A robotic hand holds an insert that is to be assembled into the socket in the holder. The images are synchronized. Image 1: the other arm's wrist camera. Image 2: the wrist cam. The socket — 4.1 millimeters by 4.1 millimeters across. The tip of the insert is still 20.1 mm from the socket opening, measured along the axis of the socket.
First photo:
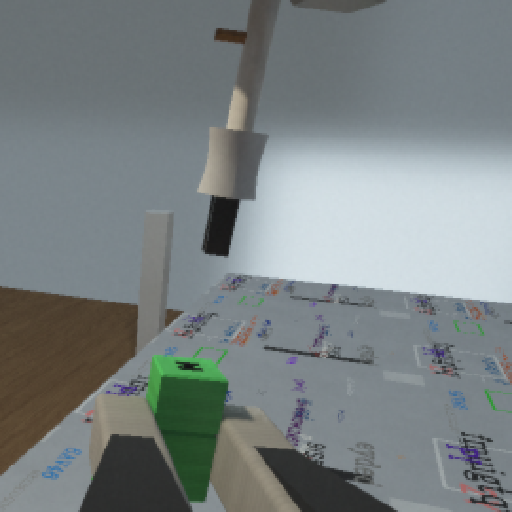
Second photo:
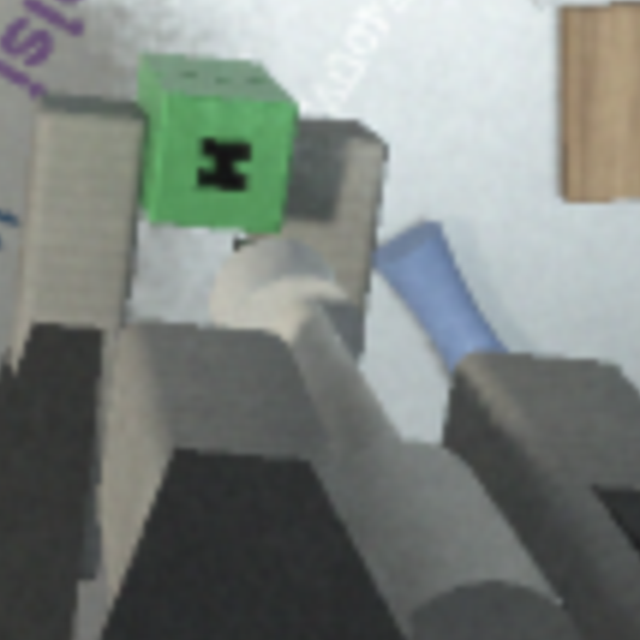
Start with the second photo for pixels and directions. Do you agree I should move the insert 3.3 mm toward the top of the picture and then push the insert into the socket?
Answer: Not yet. Swing the insert's tail end 2 degrees toward the top of the picture, pivoting on its leading end. Roll it 4 degrees counterclockwise, as seen from its tail end. Then make that move, and guide it straight in.

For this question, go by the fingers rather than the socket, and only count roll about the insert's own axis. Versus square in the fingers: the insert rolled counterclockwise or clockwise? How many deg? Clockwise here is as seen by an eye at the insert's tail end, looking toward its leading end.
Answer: Can't tell exactly from this view: probably between 24 degrees clockwise and 9 degrees counterclockwise. A closer look or another angle would help.

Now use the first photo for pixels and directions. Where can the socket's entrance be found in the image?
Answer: (189,366)

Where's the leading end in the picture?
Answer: (214,253)

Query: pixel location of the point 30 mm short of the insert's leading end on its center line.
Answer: (257,42)

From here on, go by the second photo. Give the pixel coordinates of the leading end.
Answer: (254,263)

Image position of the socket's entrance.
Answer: (224,165)

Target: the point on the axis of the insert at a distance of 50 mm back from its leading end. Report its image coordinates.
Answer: (406,545)

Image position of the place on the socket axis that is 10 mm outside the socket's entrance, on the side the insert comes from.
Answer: (240,191)

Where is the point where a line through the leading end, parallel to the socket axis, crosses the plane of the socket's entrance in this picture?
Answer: (220,203)

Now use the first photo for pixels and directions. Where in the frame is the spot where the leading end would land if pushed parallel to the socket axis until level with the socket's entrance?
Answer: (193,372)
